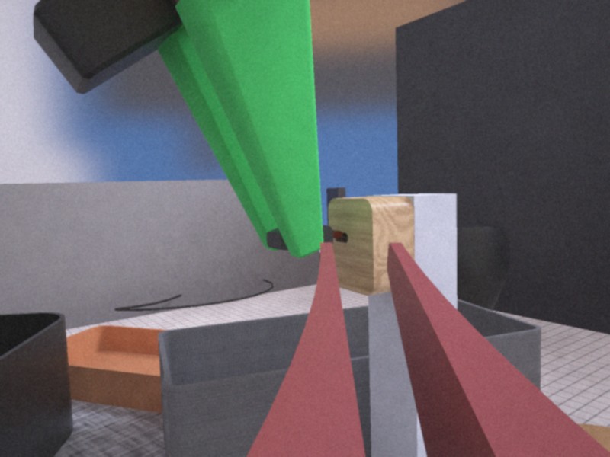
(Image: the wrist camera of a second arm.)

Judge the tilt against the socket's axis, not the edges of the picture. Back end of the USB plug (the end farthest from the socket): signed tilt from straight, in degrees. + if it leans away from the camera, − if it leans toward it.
-4°
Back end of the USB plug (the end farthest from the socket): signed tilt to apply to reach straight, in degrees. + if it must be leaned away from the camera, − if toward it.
4°
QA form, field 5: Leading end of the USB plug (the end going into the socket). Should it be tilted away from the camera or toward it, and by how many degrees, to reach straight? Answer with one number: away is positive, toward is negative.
-4°
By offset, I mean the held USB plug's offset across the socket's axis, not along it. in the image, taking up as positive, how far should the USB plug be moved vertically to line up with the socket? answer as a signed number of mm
-2 mm
